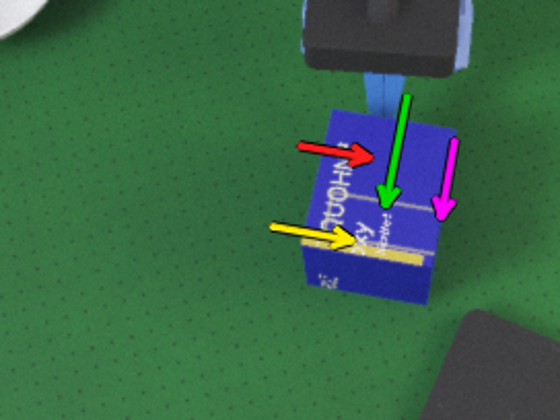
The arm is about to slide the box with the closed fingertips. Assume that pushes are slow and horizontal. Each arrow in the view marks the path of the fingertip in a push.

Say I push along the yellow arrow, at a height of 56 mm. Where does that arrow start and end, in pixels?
From (272, 226) to (351, 240)

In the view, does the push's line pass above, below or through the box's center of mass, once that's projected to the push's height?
Below it

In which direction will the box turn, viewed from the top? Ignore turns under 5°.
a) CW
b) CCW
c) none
b
